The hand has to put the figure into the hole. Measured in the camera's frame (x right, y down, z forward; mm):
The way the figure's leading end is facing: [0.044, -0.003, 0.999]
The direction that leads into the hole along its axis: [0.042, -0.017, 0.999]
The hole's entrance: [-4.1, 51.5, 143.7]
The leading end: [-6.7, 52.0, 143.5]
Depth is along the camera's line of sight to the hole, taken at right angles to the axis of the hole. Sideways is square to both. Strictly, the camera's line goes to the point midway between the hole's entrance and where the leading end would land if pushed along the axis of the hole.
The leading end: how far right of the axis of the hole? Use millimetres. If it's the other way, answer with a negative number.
-2.4
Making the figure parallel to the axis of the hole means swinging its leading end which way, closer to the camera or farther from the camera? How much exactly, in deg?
1 deg closer
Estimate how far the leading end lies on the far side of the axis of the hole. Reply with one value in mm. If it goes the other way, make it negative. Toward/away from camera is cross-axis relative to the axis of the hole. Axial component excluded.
0.9
